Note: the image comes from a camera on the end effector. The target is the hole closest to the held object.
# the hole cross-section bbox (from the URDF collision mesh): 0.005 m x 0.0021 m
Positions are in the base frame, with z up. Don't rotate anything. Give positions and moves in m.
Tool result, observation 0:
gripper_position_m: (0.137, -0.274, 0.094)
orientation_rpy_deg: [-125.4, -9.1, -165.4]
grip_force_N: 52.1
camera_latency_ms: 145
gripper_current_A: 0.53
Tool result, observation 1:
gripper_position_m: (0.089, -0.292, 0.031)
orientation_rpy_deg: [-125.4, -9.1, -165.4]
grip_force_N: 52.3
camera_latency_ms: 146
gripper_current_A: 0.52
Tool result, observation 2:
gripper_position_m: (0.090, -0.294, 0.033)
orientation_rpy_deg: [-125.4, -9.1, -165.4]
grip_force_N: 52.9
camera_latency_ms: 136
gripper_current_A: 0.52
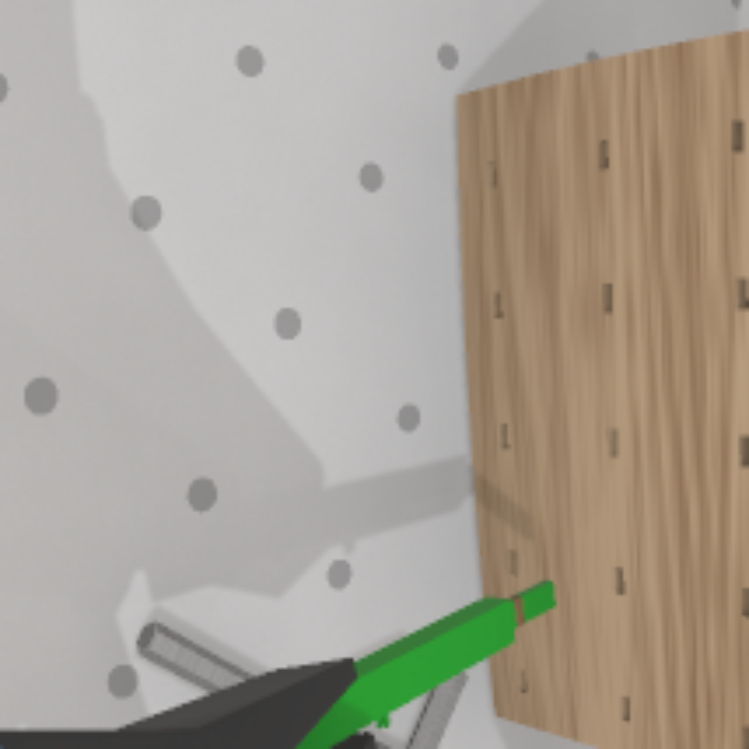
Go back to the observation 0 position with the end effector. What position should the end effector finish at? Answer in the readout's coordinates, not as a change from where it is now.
(0.137, -0.274, 0.094)
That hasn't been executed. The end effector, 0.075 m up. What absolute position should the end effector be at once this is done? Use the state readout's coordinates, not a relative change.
(0.090, -0.294, 0.108)
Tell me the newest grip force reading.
52.9 N
